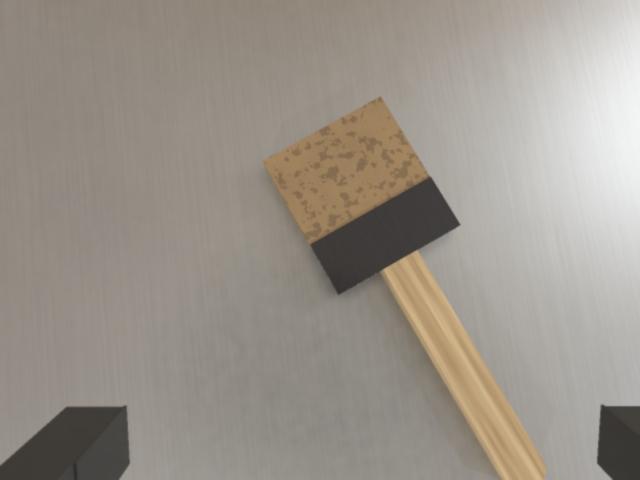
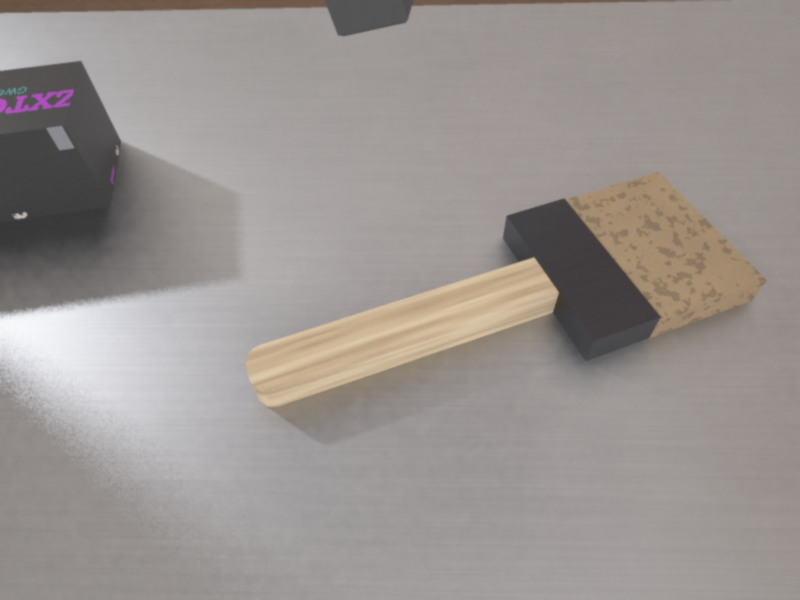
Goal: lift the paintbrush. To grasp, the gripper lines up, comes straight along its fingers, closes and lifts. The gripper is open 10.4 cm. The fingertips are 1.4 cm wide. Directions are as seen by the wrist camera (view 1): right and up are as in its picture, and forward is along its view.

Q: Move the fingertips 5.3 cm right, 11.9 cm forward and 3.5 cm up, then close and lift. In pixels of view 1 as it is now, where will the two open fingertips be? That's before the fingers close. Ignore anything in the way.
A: (343, 258) and (570, 257)

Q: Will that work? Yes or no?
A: No

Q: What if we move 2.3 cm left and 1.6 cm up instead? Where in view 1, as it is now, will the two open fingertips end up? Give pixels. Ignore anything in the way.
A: (26, 364) and (495, 363)
